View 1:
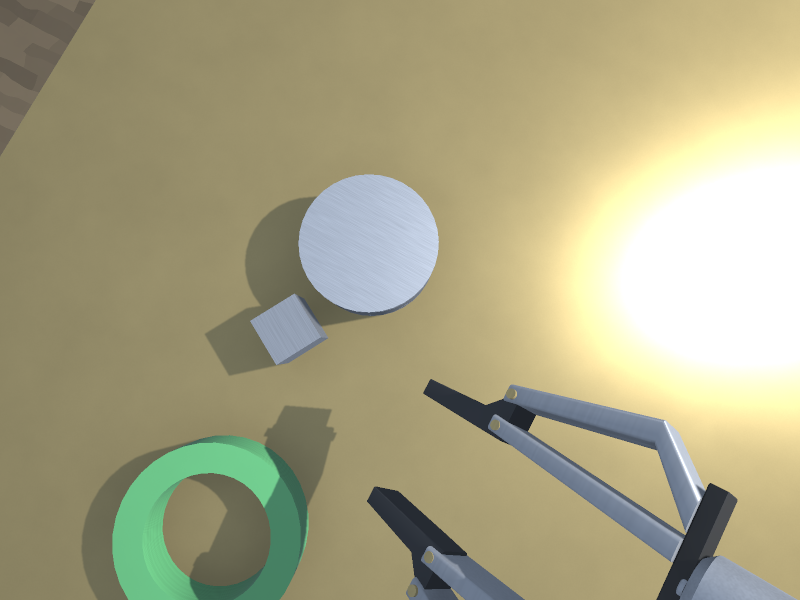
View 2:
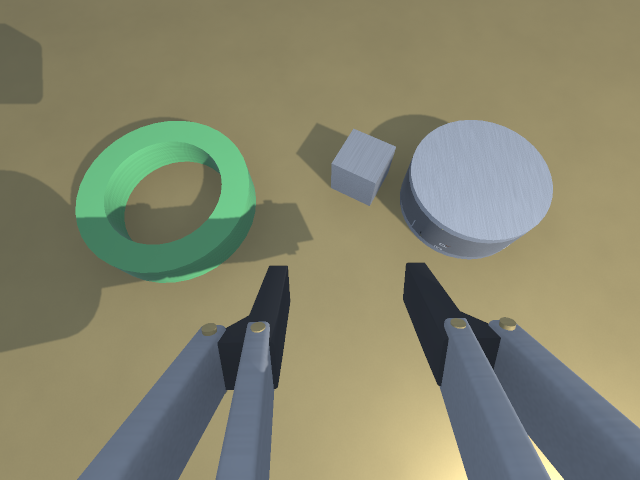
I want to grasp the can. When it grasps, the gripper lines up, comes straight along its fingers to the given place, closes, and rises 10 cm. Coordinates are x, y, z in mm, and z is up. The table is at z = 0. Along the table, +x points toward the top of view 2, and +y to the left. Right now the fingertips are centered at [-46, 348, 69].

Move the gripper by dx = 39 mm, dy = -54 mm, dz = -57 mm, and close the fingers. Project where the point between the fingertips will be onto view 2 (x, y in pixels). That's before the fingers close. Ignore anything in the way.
[424, 244]

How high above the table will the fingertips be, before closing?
12 mm

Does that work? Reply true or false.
false

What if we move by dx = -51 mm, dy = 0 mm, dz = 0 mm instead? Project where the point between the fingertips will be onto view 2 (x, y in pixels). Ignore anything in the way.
[350, 410]
